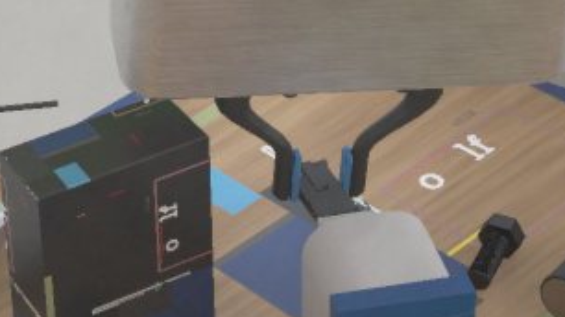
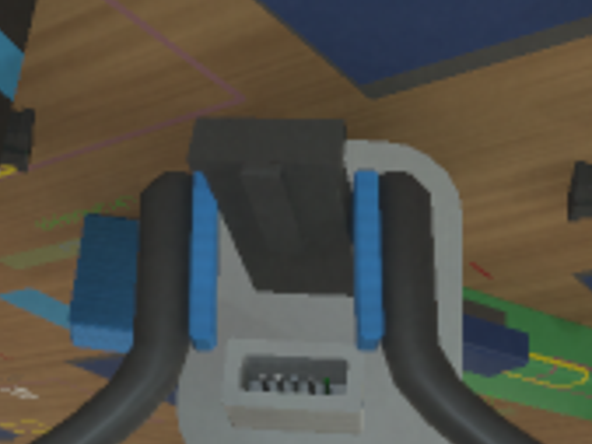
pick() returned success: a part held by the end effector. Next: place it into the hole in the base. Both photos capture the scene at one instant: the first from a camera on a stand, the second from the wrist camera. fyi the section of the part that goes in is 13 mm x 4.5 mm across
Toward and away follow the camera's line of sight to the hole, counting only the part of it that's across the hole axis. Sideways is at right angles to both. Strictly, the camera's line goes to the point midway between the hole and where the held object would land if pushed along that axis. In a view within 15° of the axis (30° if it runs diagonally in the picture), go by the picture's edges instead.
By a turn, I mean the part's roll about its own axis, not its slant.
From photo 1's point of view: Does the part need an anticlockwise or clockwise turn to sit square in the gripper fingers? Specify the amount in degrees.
Clockwise, 8°
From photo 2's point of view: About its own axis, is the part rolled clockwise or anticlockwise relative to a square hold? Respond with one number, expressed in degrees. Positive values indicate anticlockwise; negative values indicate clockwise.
-8
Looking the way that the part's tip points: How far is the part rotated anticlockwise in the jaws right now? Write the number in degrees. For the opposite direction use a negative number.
-8
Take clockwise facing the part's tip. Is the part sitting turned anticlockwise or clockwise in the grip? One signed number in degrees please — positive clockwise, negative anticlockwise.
-8
